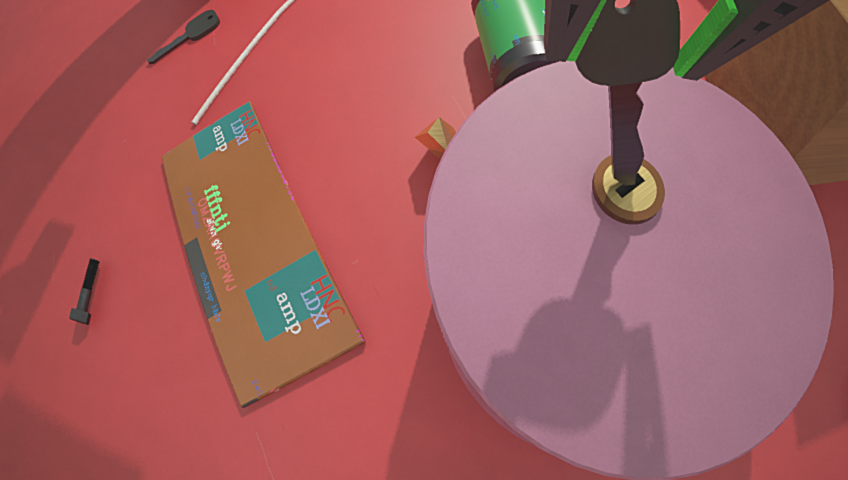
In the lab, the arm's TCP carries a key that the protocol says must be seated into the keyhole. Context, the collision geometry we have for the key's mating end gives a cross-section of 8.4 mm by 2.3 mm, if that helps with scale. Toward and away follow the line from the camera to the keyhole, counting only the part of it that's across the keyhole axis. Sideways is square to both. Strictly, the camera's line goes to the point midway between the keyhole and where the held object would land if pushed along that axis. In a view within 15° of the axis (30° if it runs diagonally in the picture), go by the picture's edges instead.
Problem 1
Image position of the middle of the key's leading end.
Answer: [628, 181]

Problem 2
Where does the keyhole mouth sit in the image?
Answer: [630, 185]

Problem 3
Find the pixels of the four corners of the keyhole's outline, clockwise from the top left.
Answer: [614, 190], [638, 172], [645, 180], [622, 198]

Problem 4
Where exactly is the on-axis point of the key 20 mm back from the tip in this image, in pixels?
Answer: [629, 117]

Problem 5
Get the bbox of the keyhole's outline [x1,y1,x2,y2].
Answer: [614, 172, 645, 198]

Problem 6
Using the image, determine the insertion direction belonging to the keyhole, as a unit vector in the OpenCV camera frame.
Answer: [0.10, 0.37, 0.92]

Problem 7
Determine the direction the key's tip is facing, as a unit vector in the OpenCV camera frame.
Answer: [0.30, 0.62, 0.73]

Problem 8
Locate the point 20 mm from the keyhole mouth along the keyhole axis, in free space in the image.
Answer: [656, 141]

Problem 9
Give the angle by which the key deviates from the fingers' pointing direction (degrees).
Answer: 32 degrees

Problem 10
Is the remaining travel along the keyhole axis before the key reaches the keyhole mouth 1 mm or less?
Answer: yes

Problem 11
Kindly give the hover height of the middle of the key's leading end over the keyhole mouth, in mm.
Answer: 0.8 mm

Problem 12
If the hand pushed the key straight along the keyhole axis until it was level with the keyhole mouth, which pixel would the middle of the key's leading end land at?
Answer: [627, 183]

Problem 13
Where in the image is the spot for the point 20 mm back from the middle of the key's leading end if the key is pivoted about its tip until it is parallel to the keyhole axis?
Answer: [654, 136]

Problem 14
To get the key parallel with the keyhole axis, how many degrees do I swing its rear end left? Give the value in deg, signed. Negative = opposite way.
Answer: -21

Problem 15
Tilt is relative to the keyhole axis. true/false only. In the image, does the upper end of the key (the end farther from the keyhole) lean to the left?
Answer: true

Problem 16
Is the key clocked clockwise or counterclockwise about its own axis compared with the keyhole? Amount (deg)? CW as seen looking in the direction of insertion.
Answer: clockwise, 34 degrees

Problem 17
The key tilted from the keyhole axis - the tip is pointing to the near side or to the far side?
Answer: near side

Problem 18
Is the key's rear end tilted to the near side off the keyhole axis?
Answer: no
